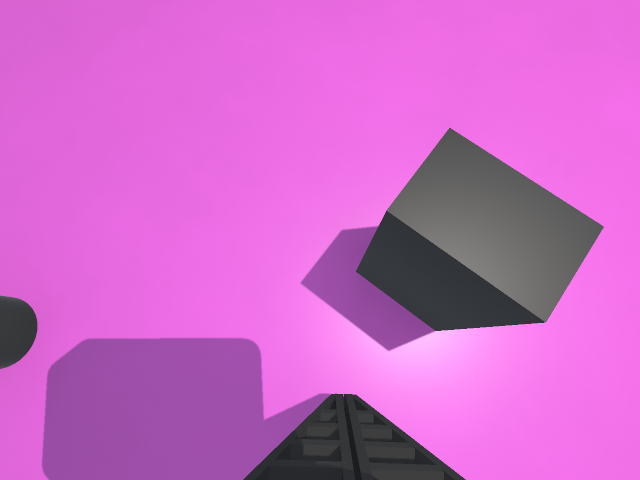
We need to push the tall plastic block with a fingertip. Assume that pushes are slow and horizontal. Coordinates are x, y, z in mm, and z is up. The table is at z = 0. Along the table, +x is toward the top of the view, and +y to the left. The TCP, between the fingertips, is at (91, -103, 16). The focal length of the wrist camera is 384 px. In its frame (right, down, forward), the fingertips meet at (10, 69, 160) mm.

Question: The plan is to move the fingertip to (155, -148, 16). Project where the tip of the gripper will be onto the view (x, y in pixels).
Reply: (438, 255)

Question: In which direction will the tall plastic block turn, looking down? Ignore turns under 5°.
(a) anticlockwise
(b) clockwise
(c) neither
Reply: a

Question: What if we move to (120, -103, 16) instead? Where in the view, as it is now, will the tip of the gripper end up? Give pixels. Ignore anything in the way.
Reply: (340, 334)

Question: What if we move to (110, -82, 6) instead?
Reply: (293, 358)

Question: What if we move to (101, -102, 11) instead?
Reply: (339, 378)

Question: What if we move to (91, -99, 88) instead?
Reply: (339, 456)
